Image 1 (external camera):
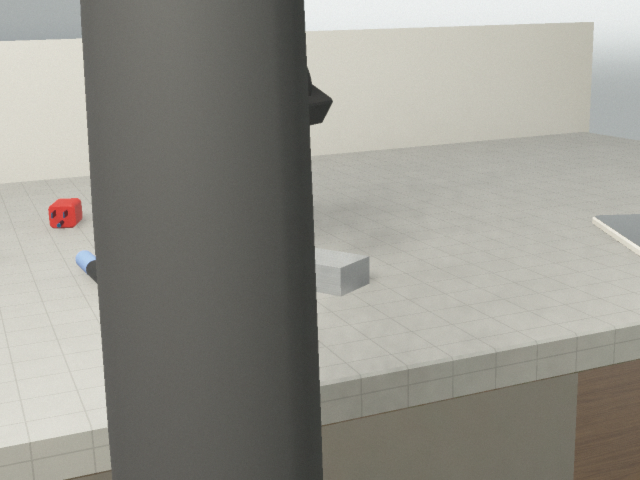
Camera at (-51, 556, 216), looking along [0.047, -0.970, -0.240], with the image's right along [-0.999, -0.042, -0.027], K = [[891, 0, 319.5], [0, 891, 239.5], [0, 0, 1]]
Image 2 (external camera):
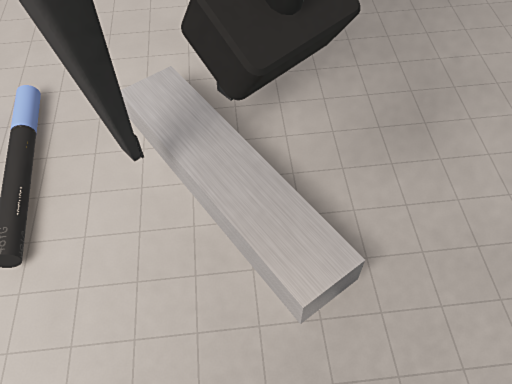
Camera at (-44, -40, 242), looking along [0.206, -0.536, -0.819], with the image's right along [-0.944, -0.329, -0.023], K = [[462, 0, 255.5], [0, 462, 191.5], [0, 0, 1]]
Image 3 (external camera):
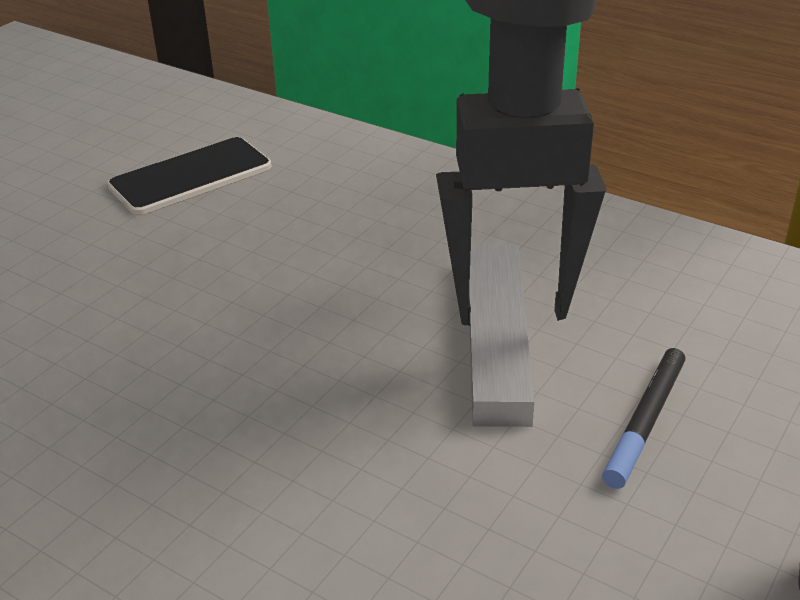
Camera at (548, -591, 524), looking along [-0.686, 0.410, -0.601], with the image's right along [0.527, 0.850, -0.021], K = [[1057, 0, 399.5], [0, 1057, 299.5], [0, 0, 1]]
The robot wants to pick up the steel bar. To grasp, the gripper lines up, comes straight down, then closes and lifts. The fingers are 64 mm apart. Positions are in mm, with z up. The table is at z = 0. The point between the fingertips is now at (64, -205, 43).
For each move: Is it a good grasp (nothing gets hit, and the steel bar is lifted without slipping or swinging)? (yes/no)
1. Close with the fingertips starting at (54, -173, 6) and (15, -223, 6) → yes
